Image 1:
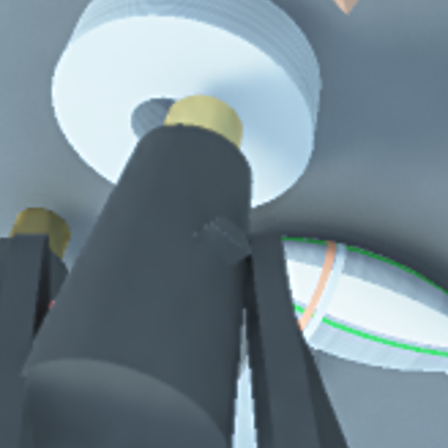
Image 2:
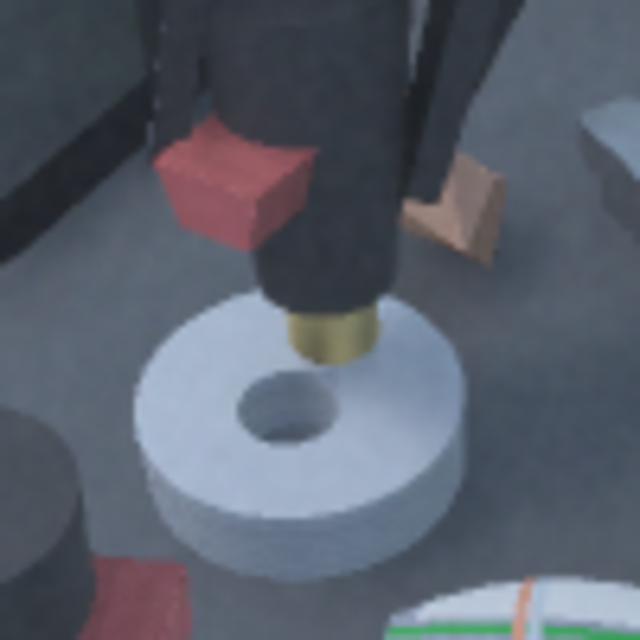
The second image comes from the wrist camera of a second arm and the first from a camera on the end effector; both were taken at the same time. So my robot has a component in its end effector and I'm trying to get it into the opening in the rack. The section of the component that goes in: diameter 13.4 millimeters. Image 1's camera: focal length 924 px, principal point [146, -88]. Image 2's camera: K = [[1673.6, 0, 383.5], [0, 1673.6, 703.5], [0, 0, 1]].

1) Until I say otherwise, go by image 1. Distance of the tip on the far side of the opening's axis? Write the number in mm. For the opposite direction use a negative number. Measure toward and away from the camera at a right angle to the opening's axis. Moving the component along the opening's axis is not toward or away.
-9.5
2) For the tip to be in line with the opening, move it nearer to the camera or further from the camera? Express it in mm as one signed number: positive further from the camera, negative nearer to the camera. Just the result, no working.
+9.5
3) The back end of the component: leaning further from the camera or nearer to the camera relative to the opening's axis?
Nearer
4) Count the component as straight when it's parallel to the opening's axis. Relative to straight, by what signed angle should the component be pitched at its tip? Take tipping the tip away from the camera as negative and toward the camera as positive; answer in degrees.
+3°
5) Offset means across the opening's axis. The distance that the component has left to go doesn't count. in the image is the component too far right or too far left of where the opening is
too far right
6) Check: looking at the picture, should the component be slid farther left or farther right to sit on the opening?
Farther left
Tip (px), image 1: [205, 123]
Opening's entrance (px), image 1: [170, 128]
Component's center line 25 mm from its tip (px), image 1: [172, 237]
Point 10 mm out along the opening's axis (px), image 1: [157, 170]
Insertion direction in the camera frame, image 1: [0.25, -0.53, 0.81]
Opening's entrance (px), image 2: [289, 407]
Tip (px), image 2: [334, 336]
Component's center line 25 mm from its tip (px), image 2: [319, 187]
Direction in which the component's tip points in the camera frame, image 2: [0.06, 0.63, 0.78]
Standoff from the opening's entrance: 5.2 mm
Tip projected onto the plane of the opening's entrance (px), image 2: [337, 363]
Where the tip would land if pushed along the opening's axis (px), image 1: [211, 102]
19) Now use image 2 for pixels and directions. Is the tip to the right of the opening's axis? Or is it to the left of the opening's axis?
Right
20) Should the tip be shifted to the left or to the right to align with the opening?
Left
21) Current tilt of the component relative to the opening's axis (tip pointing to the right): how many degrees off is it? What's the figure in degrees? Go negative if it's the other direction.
0
